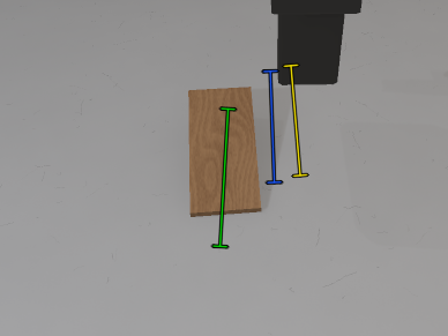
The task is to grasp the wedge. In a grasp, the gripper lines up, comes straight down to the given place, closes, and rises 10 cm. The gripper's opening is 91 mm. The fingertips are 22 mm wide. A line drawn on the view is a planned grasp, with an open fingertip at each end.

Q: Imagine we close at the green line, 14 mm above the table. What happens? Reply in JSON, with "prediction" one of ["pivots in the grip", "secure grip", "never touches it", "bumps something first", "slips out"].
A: {"prediction": "bumps something first"}
